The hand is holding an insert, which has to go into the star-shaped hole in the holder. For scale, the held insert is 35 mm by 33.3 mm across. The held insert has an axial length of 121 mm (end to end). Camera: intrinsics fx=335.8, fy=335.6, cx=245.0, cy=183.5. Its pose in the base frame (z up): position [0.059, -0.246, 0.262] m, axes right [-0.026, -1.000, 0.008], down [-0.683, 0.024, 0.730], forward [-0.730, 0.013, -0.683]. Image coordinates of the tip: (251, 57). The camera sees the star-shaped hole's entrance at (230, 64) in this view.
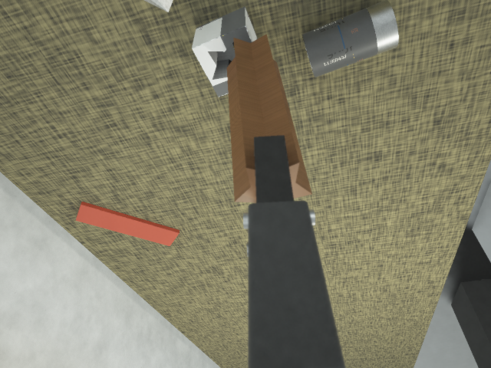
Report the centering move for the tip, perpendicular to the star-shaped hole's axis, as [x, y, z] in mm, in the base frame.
[-8.9, 14.8, 0.0]

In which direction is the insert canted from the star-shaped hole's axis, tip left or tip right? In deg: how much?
3.4° left

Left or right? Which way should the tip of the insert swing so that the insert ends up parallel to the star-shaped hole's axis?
right

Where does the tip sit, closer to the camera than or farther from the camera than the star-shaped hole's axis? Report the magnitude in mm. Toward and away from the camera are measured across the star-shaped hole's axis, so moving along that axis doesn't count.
9.5 mm closer

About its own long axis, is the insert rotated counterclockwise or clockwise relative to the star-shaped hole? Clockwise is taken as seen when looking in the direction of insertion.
clockwise

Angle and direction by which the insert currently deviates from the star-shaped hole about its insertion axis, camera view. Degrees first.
18.2° clockwise

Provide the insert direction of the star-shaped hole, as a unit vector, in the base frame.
[0.00, 0.00, -1.00]

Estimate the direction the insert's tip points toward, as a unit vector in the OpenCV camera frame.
[-0.07, -0.73, 0.68]

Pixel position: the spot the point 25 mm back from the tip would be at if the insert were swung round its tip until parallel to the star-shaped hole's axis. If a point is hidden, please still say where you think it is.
(252, 76)

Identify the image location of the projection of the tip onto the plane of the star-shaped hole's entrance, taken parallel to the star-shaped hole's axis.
(251, 51)
